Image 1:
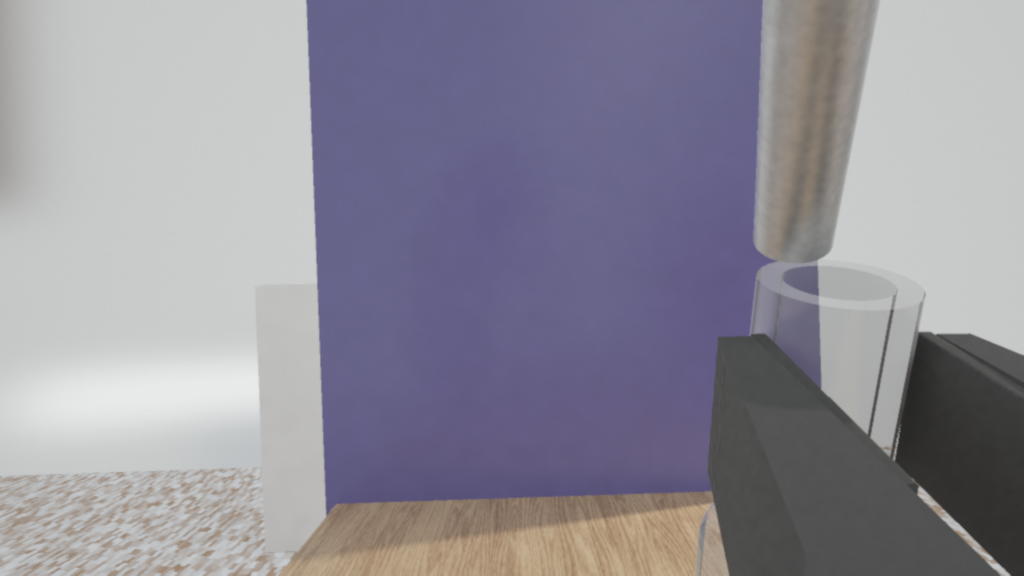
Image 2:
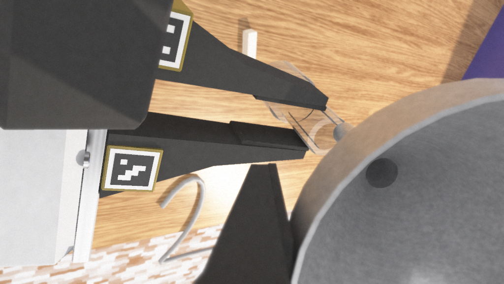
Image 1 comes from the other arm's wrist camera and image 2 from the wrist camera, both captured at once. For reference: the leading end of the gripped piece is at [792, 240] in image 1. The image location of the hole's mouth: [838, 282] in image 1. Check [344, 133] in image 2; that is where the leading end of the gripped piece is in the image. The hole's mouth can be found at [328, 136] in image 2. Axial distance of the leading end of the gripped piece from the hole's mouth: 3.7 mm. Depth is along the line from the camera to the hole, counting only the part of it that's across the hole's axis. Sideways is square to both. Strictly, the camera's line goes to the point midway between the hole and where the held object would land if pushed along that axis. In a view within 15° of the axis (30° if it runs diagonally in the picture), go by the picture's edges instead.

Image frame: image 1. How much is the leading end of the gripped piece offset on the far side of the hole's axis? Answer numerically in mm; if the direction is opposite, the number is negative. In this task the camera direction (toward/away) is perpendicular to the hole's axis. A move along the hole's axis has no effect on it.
1.2
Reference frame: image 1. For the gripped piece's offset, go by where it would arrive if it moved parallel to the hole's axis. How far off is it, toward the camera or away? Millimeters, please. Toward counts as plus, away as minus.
-1.2 mm
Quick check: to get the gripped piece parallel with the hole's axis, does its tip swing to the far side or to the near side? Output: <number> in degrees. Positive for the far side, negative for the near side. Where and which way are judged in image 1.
-21
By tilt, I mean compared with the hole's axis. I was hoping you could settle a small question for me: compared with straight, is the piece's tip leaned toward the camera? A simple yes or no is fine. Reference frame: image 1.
No
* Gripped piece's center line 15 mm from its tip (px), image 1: [807, 112]
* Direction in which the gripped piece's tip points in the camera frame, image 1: [0.14, 0.77, 0.62]
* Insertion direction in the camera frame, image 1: [0.00, 0.94, 0.33]
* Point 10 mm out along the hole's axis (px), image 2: [341, 150]
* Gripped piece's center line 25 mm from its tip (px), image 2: [365, 156]
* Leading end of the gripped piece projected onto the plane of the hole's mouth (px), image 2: [339, 128]
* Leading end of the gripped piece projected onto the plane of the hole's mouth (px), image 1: [788, 273]
